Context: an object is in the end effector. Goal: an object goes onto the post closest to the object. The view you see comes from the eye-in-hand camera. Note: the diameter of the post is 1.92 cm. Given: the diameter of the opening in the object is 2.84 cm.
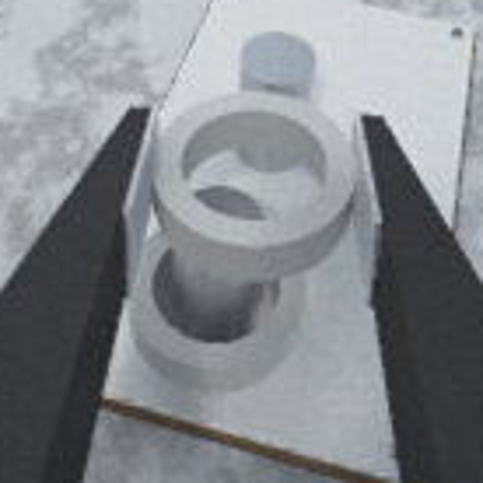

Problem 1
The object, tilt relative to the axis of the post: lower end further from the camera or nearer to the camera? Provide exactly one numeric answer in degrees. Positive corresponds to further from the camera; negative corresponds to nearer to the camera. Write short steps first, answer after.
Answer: If it were straight, the object would be seen about 37° from end-on
It's seen about 40° from end-on
Its back end leans 40 - 37 = 3° further from the camera, so its lower end points nearer to the camera
=> -3
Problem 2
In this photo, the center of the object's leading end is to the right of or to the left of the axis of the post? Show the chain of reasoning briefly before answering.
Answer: Lower end at [253, 198], post at [219, 223]
Gap along the axis ≈ 8.4 mm
Pushed straight on, it lands at [250, 223]
Its miss has a component of 31.4 px to the right
Scale that way ≈ 4.84 px/mm
Offset = 31.4 / 4.84 = 6.5 mm
=> right
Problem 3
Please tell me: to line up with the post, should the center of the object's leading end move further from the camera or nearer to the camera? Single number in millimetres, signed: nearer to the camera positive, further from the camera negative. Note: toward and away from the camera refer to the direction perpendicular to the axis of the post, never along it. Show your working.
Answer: Lower end at [253, 198], post at [219, 223]
Gap along the axis ≈ 8.4 mm
Pushed straight on, it lands at [250, 223]
Its miss has a component of 1.6 px further from the camera
Scale that way ≈ 4.05 px/mm
Offset = 1.6 / 4.05 = 0.4 mm
=> 0.4
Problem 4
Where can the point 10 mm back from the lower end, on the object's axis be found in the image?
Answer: [254, 164]
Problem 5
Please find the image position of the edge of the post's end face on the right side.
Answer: [265, 226]
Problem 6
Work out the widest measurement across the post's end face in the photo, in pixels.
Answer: 93 px
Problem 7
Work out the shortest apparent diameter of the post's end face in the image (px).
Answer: 77 px
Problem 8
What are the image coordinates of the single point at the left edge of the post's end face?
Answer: [172, 220]
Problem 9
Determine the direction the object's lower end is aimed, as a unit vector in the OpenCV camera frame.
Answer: [-0.02, 0.79, 0.61]
